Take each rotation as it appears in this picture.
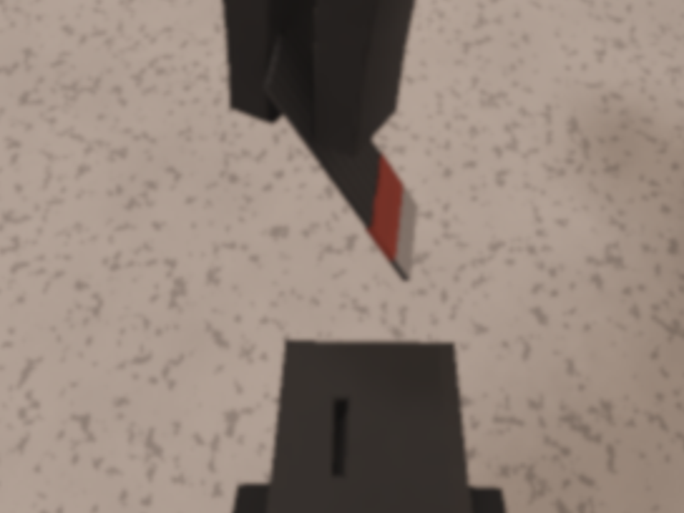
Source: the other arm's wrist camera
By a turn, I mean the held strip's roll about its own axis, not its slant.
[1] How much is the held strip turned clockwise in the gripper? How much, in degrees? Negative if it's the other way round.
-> -22
